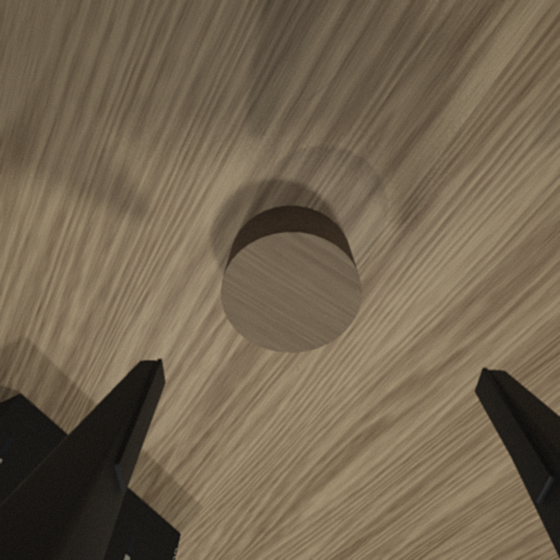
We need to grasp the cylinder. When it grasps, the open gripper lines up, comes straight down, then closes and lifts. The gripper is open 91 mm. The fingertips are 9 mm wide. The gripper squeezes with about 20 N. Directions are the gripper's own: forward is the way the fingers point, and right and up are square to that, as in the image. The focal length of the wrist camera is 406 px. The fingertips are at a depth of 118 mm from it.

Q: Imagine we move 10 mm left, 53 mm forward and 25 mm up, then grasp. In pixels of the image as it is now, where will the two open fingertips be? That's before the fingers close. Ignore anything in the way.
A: [167, 221] and [411, 228]

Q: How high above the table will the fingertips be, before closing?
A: 14 mm

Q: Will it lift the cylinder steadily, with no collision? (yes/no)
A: no

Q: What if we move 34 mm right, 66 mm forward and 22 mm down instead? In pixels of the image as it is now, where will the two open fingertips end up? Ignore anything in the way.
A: [280, 309] and [479, 315]

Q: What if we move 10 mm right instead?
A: [197, 371] and [511, 380]

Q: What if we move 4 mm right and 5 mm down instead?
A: [178, 383] and [485, 392]
